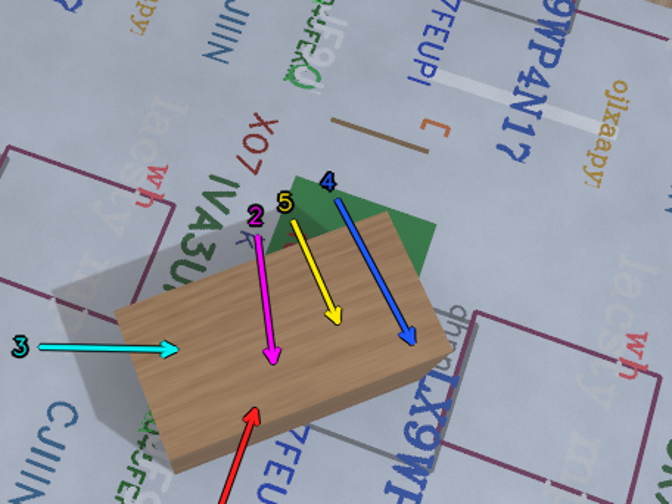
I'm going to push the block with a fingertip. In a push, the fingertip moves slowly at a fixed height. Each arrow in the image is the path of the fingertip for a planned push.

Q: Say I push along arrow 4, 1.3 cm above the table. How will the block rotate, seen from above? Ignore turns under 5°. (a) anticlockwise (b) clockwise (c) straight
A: b
